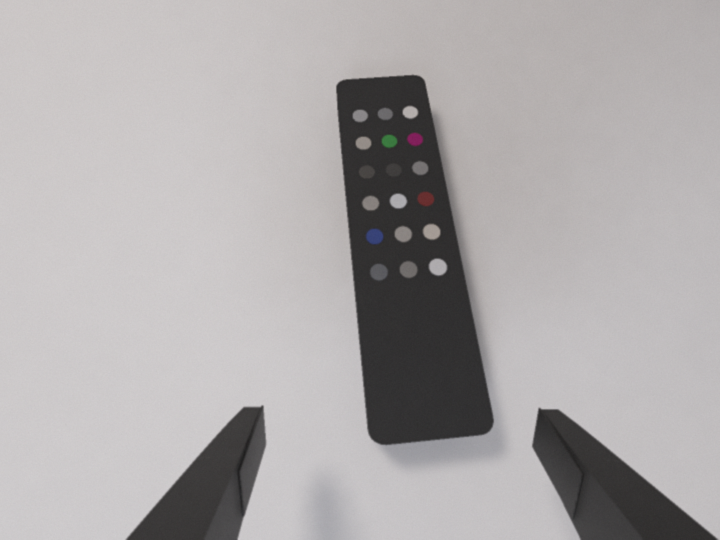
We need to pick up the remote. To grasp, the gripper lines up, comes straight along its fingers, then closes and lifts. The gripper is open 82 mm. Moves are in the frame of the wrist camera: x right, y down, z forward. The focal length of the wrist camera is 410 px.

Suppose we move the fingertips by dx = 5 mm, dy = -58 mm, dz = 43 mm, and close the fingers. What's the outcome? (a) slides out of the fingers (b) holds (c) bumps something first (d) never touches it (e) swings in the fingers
b

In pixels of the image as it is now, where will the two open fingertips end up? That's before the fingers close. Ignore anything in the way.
(302, 244) and (502, 246)

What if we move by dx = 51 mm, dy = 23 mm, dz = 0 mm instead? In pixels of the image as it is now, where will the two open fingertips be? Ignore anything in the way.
(434, 502) and (703, 504)

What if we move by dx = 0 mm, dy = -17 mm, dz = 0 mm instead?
(265, 368) and (534, 370)
